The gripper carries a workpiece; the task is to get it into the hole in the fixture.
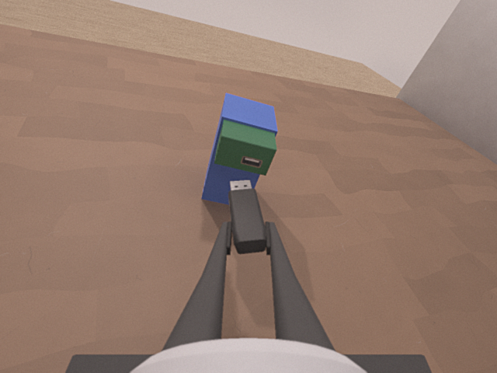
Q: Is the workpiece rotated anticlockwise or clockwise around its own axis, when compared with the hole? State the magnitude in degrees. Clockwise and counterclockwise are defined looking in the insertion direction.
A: 17 degrees anticlockwise

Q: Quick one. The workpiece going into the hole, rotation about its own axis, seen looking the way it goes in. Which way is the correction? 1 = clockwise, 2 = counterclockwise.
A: 1

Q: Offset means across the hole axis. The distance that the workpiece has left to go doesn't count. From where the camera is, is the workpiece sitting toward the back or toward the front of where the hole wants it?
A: front

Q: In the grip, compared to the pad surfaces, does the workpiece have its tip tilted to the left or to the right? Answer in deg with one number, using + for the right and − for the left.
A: -8

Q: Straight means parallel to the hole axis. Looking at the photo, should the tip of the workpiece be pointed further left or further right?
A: It should be pointed further right.

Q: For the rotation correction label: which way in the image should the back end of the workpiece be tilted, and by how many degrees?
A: Left, 7°

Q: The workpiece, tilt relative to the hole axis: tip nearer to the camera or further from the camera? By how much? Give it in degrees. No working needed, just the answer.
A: 4 degrees further

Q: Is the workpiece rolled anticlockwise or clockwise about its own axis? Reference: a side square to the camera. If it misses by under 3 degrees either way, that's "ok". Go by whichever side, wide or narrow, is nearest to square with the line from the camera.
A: clockwise

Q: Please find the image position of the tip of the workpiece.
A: [239, 183]

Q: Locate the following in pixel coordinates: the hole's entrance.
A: [251, 161]

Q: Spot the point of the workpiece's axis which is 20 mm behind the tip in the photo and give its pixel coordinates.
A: [243, 204]

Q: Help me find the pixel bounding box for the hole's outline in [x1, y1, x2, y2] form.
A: [241, 156, 261, 167]

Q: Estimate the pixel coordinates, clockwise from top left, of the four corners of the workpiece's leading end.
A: [229, 181], [249, 179], [249, 185], [230, 187]

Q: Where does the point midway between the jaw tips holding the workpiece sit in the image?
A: [248, 225]

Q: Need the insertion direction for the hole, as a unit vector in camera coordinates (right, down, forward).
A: [0.00, -0.65, 0.76]

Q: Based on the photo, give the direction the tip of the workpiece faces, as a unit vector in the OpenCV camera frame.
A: [-0.13, -0.59, 0.80]

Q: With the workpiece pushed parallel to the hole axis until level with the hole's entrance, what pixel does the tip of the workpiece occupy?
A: [240, 160]

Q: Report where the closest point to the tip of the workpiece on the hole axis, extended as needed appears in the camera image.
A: [252, 185]
